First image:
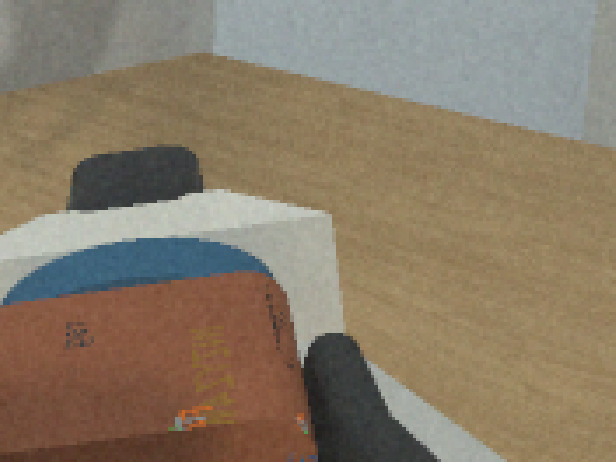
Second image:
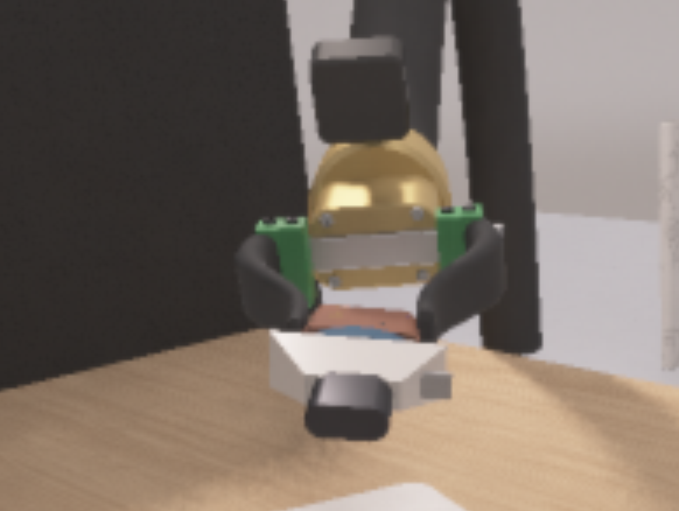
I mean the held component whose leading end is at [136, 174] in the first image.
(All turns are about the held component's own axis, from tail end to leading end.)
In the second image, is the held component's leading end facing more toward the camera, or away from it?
toward
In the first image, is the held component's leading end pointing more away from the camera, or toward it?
away
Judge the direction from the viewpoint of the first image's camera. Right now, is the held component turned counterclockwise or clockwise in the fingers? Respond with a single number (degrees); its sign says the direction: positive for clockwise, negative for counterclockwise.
-9
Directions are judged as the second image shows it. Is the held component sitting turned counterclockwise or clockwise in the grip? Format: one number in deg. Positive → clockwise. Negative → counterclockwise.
9
